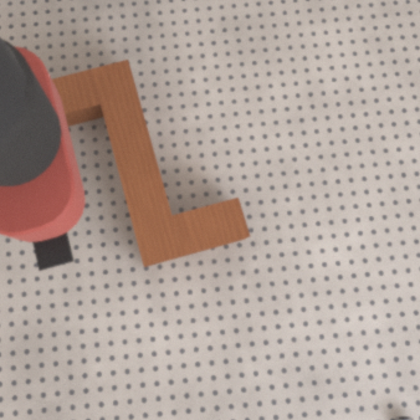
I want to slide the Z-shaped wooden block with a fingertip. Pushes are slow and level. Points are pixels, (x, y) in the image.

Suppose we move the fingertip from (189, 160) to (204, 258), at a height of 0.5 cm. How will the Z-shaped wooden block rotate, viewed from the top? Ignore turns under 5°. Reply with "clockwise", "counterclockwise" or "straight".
clockwise
